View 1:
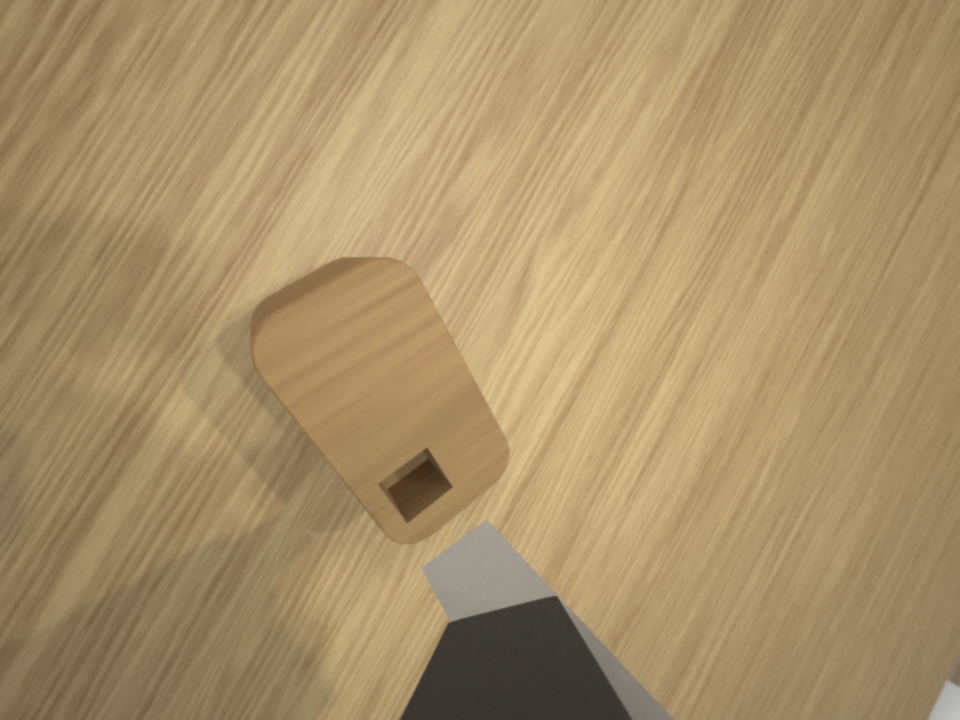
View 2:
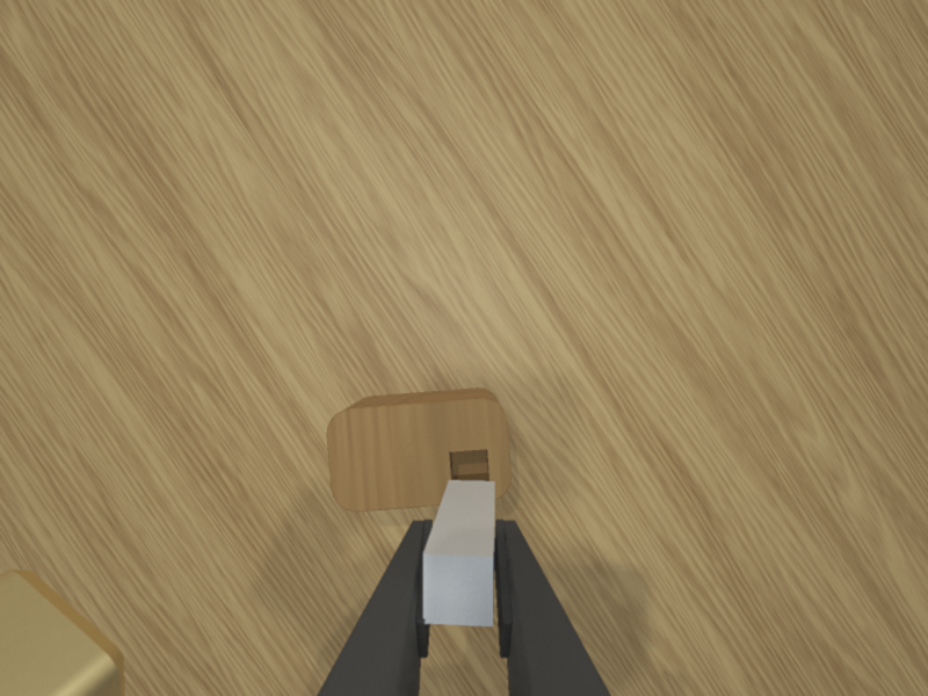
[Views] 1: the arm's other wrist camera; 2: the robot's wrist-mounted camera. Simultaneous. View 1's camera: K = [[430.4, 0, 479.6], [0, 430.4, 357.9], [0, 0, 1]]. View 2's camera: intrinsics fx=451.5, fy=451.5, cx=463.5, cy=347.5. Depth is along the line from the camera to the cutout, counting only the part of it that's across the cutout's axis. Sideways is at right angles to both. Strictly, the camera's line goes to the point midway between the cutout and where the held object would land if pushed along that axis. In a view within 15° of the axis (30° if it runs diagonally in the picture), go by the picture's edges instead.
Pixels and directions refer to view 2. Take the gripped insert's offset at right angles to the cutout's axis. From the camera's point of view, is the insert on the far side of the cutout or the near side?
The far side

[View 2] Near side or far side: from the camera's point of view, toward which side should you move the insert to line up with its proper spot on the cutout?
Near side

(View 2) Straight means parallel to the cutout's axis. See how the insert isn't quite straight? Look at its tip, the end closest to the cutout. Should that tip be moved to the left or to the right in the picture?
Left

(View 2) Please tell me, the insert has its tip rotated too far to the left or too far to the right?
Too far to the right.

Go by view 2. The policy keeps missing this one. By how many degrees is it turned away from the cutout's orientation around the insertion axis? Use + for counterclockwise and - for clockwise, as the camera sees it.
-4°

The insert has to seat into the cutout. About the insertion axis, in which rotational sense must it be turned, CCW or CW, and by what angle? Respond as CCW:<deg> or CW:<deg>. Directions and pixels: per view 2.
CCW:4

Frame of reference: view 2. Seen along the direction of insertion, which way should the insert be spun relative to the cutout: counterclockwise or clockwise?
It should be spun counterclockwise.
